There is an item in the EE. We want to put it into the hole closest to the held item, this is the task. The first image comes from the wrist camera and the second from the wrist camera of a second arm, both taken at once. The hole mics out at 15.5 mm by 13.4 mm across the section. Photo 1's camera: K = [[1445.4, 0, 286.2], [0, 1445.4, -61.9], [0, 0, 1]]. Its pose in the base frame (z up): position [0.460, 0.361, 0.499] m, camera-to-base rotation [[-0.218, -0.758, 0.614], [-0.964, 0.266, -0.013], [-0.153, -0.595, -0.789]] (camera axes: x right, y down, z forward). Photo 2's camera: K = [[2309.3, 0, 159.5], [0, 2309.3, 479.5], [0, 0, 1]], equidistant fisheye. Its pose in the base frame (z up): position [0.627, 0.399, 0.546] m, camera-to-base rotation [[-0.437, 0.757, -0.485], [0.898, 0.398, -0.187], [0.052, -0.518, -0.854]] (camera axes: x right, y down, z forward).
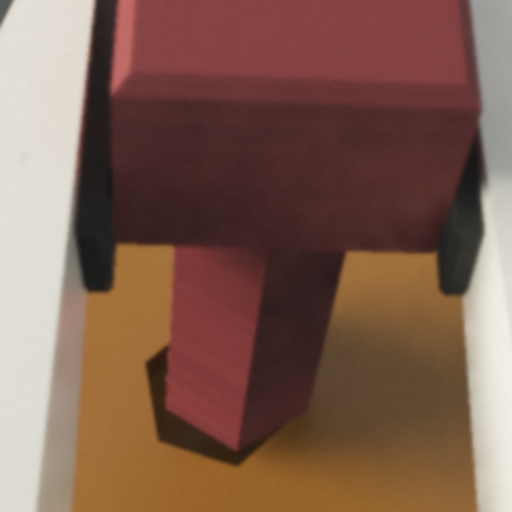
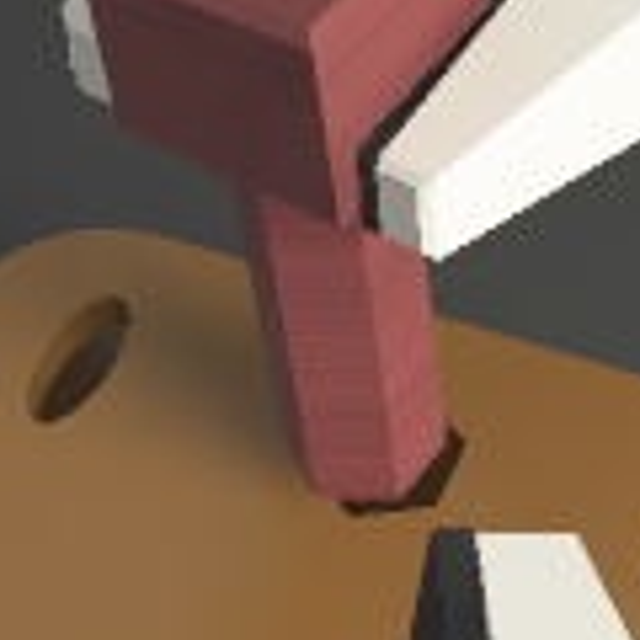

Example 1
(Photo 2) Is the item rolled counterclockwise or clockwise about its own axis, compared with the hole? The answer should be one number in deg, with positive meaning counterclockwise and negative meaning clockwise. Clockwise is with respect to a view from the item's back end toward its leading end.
-12
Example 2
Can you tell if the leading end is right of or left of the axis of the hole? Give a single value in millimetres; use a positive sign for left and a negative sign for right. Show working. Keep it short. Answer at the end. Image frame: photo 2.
Leading end at (364, 441), hole at (384, 453)
Gap along the axis ≈ 1.8 mm
Pushed straight in, it lands at (365, 452)
Its miss has a component of 18.7 px left
Scale that way ≈ 10.79 px/mm
Offset = 18.7 / 10.79 = 1.7 mm
=> 1.7
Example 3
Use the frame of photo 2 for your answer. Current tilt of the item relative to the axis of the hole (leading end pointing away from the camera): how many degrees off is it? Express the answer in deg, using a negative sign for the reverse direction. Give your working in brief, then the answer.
If it were straight, the item would be seen about 37° from end-on
It's seen about 38° from end-on
Its back end leans 38 - 37 = 1° away from the camera, so its leading end points toward the camera
=> -1
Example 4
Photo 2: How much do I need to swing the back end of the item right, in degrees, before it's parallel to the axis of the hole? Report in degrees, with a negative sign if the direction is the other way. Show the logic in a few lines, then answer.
Leading end at (364, 441)
50 mm back along its center line: (299, 37)
If it were straight, that would be at (328, 45)
The difference has a component of 29.0 px left
At about 13.22 px/mm, that's 29.0 / 13.22 = 2.2 mm
Its back end leans asin(2.2 / 50) = 3° that way, so its leading end points right
=> 3
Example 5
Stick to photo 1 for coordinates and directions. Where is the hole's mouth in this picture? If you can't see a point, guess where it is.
(221, 387)
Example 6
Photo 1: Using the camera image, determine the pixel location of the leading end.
(237, 370)
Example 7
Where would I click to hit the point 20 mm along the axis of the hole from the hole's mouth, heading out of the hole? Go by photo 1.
(221, 292)
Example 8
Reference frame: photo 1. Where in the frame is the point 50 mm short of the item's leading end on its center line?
(280, 66)
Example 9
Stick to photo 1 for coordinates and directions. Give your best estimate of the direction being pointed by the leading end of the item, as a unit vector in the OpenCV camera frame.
[-0.08, 0.64, 0.76]
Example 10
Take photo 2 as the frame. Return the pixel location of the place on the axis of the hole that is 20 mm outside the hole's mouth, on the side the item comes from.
(373, 314)
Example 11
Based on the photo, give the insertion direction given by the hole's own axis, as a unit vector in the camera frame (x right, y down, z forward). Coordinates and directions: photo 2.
[0.12, 0.58, 0.80]
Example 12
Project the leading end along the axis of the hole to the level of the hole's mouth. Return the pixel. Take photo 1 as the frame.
(237, 378)
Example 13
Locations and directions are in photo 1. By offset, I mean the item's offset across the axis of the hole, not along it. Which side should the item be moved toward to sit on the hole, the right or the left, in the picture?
left
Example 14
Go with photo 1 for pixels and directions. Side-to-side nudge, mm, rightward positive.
-1.5 mm
